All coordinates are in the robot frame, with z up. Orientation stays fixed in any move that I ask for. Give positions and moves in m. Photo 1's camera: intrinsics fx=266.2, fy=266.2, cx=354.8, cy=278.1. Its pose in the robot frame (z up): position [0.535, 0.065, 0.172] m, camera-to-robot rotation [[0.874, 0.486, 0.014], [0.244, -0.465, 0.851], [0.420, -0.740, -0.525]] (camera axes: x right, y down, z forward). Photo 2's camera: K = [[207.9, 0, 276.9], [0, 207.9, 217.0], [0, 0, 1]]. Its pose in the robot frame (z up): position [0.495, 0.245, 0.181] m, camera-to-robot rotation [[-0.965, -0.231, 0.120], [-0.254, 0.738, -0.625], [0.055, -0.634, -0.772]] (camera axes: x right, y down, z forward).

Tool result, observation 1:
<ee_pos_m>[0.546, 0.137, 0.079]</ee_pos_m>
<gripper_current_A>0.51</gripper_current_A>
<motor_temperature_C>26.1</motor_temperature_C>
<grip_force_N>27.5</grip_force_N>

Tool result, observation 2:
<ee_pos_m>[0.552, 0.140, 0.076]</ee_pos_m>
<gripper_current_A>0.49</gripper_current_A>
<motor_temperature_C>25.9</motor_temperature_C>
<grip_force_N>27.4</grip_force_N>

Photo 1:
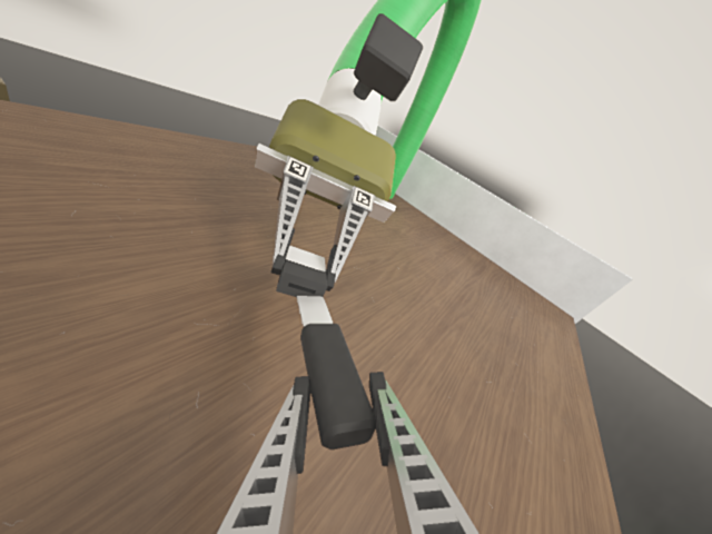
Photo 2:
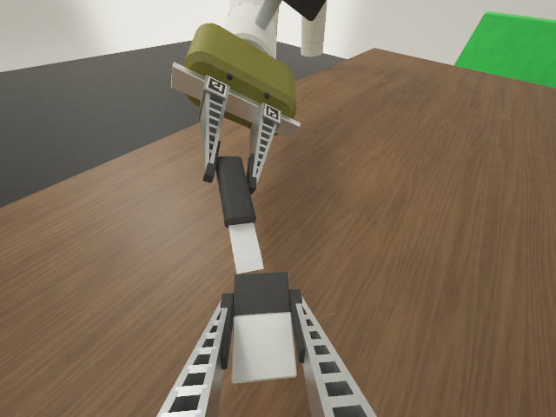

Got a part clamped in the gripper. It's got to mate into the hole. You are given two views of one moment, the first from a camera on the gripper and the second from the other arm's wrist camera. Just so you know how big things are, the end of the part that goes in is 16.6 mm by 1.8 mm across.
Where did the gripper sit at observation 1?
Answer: [0.546, 0.137, 0.079]
